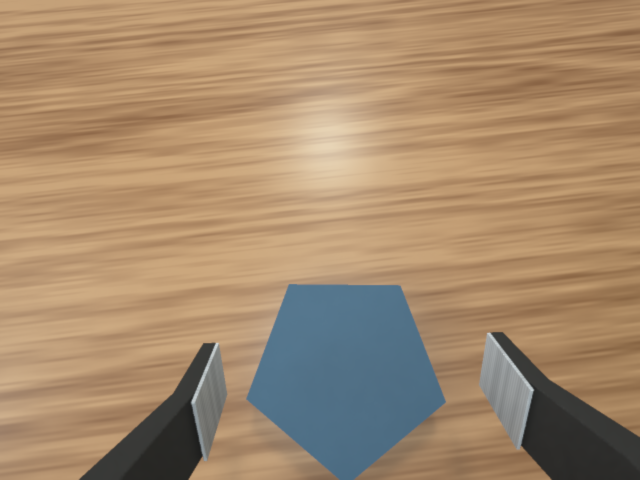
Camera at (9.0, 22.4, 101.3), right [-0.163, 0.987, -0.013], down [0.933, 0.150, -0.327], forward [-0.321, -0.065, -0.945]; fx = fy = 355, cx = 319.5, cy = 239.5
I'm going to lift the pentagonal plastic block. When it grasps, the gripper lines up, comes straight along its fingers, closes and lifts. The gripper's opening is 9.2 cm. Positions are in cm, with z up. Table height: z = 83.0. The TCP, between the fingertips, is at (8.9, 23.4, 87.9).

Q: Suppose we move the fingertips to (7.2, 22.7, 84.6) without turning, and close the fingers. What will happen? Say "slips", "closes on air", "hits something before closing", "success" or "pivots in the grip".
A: success
